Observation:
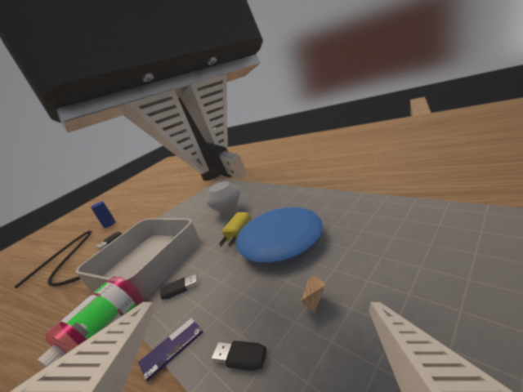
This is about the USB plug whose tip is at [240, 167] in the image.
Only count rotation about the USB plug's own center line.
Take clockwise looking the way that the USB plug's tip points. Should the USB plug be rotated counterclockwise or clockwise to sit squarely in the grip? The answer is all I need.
counterclockwise

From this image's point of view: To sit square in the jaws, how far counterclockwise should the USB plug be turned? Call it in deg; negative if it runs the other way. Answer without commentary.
-10
